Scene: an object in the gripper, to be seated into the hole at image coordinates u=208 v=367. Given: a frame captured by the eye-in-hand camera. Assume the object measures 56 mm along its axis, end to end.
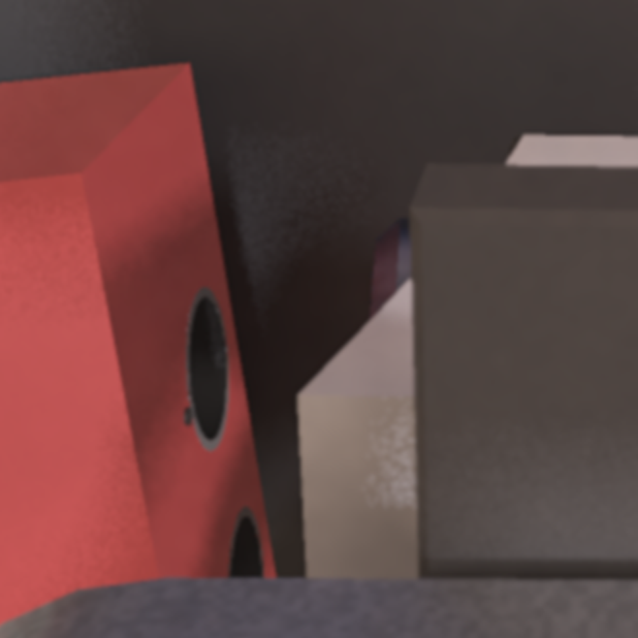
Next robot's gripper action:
Swing the object's back end 9° up in the image and 8° toward the camera, pivoting on its tip. Shift the object 6 mm down in the image and 13 mm away from the camera. Then guide it straight in.
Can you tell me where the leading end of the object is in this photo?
[372, 290]
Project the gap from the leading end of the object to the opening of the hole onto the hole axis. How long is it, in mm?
21 mm
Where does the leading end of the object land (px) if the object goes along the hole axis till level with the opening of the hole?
[173, 315]
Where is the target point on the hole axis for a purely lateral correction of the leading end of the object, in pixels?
[391, 344]
